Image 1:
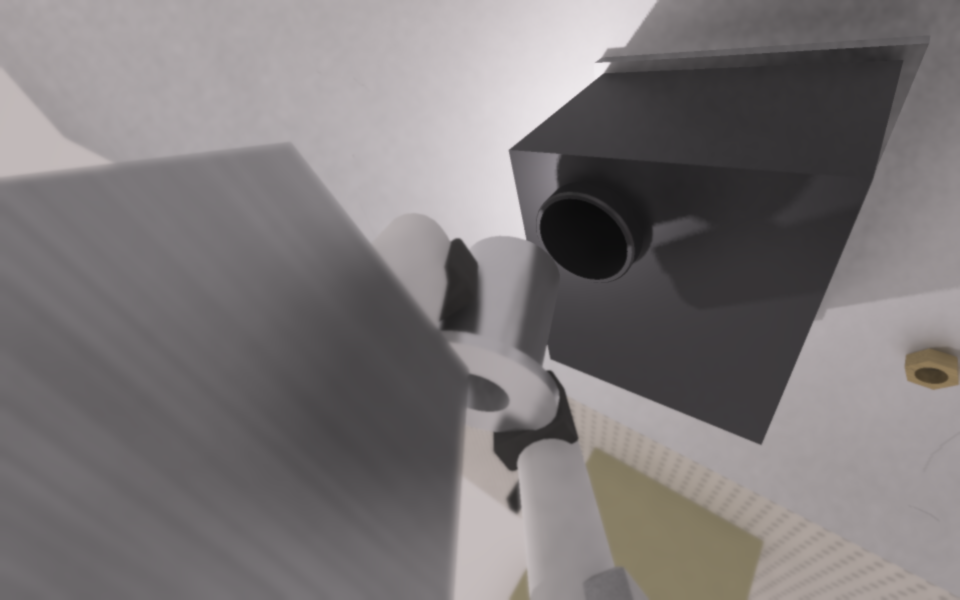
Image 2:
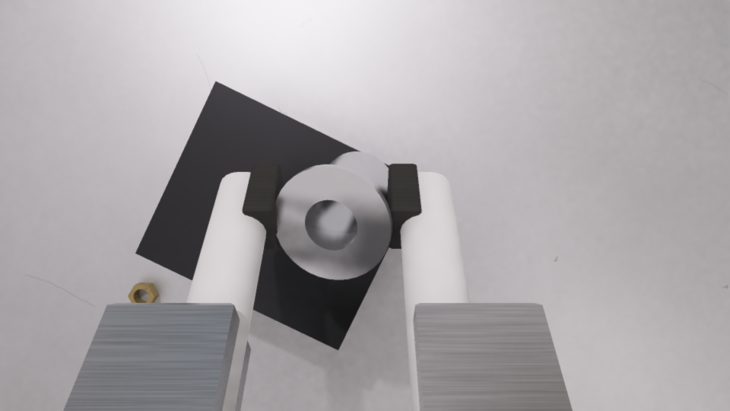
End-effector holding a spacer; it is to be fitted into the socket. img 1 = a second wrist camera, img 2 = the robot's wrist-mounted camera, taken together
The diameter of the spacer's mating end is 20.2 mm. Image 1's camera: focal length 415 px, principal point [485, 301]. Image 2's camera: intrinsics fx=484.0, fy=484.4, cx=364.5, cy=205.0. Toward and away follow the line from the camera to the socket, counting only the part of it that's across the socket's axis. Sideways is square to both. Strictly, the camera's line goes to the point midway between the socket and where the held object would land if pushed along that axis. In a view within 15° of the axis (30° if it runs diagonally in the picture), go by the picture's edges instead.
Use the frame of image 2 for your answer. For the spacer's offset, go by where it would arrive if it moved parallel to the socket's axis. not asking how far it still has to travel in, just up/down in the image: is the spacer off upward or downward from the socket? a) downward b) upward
b
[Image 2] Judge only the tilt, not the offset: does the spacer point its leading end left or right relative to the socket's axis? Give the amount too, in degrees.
12.2° right
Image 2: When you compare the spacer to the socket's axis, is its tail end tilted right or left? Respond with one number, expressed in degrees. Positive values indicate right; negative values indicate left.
-12.2
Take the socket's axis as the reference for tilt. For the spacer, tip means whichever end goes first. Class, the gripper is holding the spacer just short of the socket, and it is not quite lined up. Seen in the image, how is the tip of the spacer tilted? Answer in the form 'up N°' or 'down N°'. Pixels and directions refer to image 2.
up 17.3°
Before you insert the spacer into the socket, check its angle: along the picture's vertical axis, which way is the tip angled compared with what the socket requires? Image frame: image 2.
Up
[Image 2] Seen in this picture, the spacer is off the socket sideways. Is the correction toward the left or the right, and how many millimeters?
Toward the left, 4 mm
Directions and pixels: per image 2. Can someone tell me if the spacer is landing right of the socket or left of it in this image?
It's landing right of it.
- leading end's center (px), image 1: [510, 274]
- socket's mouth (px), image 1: [581, 241]
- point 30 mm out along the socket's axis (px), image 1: [500, 337]
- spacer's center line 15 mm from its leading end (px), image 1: [493, 331]
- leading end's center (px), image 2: [358, 187]
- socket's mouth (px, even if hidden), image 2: [347, 210]
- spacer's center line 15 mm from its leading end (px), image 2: [345, 205]
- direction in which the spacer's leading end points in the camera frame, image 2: [0.21, -0.34, 0.92]
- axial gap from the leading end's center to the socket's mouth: 15 mm
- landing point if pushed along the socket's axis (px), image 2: [359, 186]
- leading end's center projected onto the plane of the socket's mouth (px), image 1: [547, 234]
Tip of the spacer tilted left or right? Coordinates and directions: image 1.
Left
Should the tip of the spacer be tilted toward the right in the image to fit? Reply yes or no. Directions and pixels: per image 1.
yes
